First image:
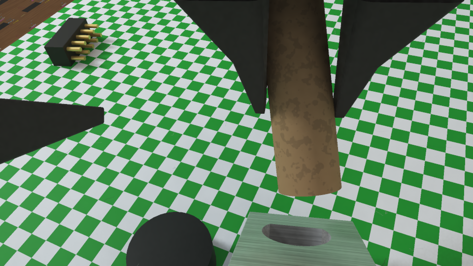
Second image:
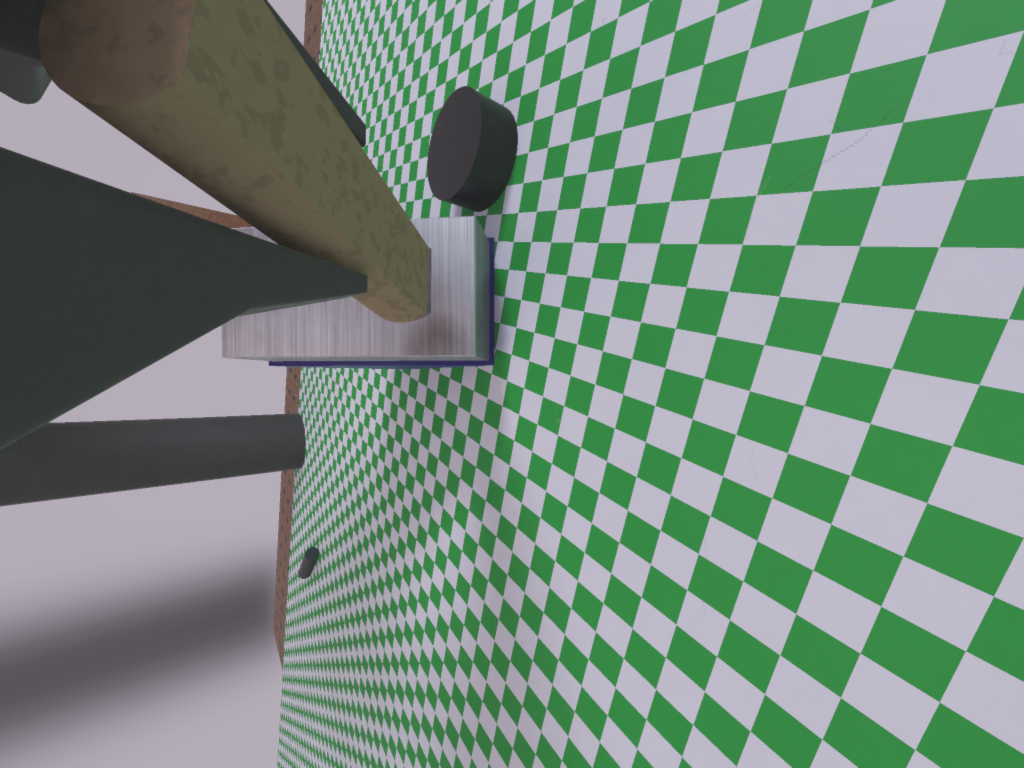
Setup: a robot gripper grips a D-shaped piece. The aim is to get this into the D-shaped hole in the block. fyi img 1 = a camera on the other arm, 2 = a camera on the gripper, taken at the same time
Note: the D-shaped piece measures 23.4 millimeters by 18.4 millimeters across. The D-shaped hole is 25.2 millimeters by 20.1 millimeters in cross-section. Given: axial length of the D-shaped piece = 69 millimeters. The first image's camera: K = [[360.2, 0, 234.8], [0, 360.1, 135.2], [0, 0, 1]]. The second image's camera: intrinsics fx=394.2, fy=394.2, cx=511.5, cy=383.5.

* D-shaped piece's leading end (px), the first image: [309, 188]
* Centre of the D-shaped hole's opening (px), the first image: [295, 232]
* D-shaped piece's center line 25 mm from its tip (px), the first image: [302, 122]
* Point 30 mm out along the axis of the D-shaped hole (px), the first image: [301, 152]
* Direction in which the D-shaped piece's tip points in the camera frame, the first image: [0.11, 0.99, 0.06]
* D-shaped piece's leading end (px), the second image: [404, 281]
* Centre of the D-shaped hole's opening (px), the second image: [408, 281]
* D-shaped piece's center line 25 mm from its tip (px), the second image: [357, 233]
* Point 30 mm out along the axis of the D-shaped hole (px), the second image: [360, 250]
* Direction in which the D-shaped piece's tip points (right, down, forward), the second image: [0.12, 0.15, 0.98]
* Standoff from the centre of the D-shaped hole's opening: 16 mm
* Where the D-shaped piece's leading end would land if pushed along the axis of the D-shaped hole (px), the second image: [423, 294]
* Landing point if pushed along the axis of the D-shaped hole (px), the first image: [306, 229]

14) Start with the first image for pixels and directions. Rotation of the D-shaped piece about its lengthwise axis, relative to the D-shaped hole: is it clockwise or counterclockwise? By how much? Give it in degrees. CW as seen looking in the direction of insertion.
0.6 degrees counterclockwise

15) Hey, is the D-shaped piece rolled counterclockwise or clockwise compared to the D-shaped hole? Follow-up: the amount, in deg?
0.6 degrees counterclockwise

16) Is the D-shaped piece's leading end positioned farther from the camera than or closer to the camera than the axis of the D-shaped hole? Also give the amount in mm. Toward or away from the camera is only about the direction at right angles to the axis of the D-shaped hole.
5 mm farther

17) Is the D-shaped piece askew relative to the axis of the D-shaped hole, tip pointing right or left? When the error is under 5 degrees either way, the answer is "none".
Right

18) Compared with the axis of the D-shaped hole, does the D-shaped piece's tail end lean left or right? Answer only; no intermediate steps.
Left
